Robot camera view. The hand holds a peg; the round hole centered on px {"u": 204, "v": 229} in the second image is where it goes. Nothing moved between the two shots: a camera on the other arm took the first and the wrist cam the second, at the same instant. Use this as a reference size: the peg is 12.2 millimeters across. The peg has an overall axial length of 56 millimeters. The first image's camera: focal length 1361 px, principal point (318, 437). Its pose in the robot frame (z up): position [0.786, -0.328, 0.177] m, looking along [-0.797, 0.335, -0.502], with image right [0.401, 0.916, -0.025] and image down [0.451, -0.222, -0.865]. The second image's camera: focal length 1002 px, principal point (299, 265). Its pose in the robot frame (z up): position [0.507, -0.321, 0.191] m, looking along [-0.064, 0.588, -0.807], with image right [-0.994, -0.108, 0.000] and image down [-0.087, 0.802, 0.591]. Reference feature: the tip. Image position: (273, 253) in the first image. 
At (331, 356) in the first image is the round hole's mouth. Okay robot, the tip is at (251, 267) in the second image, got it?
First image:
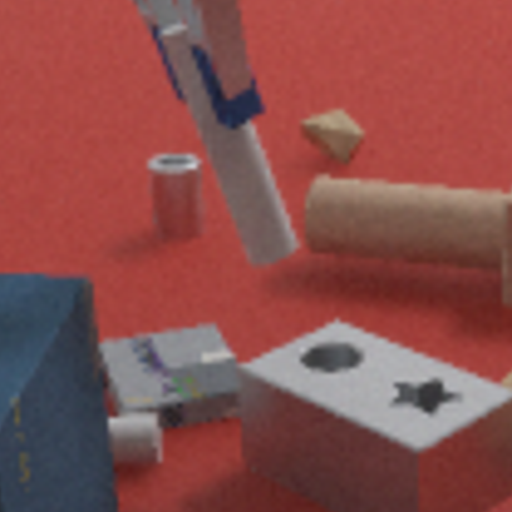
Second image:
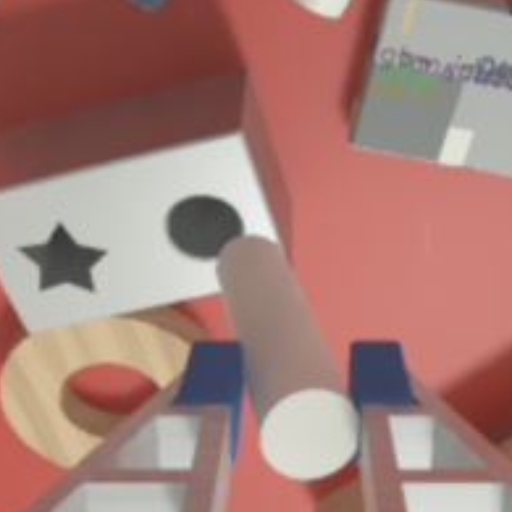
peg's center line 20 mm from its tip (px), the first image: (243, 175)
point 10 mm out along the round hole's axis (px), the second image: (199, 258)
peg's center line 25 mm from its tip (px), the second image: (272, 328)
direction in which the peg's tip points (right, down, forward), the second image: [-0.17, -0.36, 0.92]
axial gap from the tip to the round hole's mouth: 25.1 mm
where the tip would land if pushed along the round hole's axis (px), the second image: (256, 189)
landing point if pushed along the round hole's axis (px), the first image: (278, 349)
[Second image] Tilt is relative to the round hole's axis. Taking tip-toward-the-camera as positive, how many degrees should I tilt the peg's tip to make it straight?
16 degrees
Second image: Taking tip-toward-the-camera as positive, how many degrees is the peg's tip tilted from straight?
-16 degrees
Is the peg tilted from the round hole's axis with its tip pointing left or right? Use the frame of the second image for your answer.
left
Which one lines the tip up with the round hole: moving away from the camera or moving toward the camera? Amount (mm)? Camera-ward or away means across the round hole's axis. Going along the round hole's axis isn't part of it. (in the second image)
10.3 mm away
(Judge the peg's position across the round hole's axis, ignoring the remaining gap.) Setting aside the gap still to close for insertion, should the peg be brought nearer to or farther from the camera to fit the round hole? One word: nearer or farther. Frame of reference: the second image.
farther
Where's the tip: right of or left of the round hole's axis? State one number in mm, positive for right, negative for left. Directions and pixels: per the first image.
-13.0
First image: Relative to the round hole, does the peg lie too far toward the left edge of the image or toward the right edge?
It lies too far toward the left edge.
